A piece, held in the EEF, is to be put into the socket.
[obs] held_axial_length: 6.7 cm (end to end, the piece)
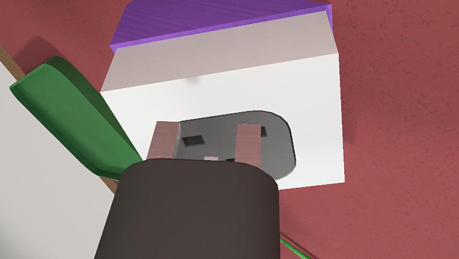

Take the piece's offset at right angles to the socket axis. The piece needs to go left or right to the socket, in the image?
Right
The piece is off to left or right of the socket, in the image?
Left
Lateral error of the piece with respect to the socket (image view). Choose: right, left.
Left
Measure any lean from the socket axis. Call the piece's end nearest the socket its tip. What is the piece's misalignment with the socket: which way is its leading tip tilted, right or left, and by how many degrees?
Right, 3 degrees
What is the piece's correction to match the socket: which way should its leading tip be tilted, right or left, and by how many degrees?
Left, 3 degrees
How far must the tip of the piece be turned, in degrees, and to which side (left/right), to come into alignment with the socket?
3 degrees, left
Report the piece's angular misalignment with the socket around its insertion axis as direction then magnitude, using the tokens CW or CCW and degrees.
CW 12
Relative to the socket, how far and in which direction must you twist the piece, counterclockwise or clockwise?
Twist it 12° counterclockwise.
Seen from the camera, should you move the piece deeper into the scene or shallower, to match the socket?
Deeper
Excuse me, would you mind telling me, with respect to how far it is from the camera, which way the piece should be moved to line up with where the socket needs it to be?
Farther from the camera
